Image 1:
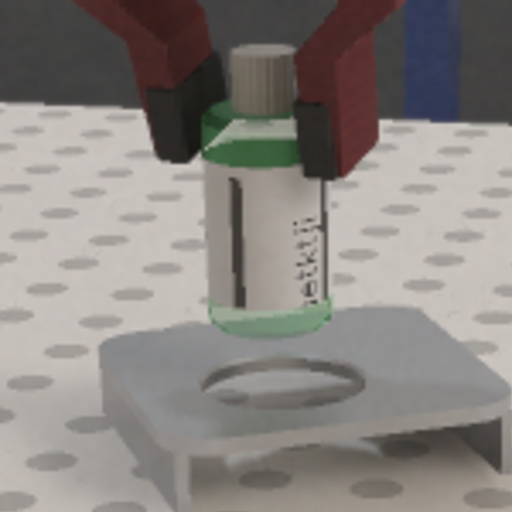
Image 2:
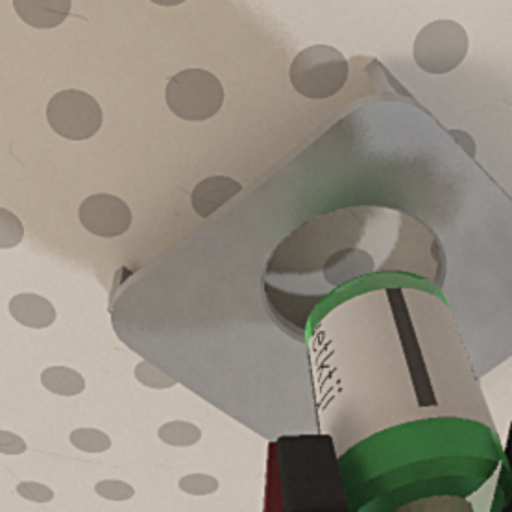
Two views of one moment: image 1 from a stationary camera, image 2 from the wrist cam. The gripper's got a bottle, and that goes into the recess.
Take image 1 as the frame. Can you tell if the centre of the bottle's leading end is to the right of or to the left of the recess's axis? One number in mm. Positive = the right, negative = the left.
-2.4
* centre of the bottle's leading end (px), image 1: [271, 323]
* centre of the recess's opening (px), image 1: [283, 380]
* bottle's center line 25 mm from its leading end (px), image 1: [267, 211]
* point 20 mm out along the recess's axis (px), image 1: [281, 294]
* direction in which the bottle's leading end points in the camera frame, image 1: [0.02, 0.88, 0.48]
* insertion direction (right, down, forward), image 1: [0.02, 0.88, 0.48]
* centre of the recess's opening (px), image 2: [354, 282]
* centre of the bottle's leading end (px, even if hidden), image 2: [376, 319]
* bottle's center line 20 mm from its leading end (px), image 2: [395, 394]
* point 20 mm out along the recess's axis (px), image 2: [370, 348]
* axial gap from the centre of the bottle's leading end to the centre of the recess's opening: 13.5 mm
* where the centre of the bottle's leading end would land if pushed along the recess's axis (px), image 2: [365, 277]
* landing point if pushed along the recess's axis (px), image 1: [272, 381]

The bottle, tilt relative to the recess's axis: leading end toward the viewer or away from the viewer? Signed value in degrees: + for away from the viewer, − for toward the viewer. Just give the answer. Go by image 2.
0
